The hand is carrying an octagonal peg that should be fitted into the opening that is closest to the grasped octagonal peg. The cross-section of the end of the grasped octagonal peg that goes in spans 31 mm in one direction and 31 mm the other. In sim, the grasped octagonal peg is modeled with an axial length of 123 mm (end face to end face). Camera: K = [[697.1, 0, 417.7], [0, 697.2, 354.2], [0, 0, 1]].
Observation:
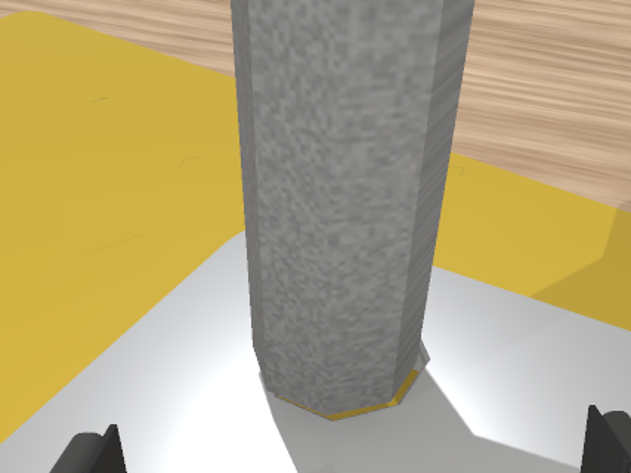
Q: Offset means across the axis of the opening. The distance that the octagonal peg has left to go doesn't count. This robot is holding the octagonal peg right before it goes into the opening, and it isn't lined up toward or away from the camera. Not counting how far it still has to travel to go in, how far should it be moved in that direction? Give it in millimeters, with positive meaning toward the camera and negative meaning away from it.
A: -2.7 mm

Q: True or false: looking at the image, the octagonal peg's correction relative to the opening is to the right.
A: True

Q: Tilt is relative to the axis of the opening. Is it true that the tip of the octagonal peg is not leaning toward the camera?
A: No

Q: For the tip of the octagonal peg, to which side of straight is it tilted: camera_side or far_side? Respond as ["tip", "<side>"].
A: ["tip", "camera_side"]

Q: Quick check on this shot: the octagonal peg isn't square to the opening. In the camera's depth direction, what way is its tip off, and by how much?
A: Toward the camera, 3°

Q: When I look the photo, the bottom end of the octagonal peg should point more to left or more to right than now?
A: right

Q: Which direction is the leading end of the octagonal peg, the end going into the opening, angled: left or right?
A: left

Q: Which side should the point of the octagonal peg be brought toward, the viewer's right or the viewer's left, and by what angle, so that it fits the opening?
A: The viewer's right, 7°
